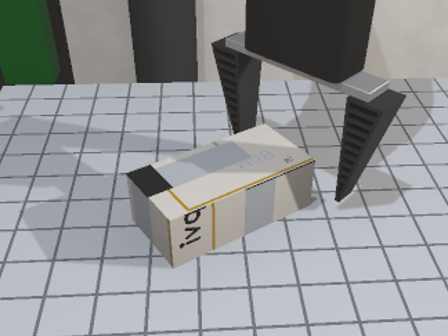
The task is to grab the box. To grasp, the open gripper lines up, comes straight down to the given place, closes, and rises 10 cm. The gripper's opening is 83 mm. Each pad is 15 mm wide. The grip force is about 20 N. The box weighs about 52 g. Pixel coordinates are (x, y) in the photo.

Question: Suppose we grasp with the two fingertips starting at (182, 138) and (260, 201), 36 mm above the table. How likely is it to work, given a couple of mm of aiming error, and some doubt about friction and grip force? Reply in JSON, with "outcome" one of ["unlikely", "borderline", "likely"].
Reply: {"outcome": "borderline"}
